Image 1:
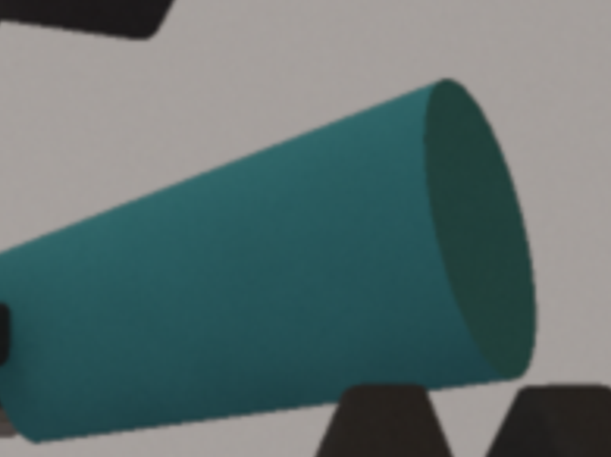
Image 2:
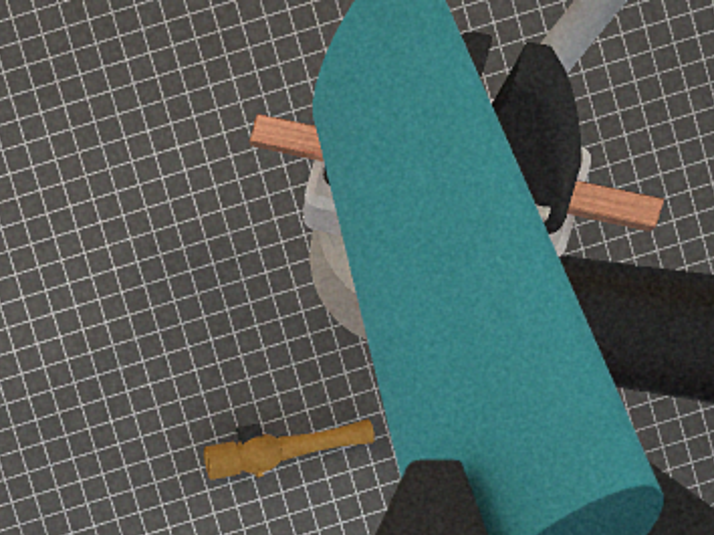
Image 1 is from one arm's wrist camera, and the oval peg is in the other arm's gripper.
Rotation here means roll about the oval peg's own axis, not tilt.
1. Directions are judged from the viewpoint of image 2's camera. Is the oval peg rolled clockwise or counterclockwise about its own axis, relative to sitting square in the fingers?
Clockwise
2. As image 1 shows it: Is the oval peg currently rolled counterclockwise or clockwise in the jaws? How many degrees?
15° counterclockwise
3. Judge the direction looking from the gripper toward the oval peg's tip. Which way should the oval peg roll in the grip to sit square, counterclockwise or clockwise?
Counterclockwise
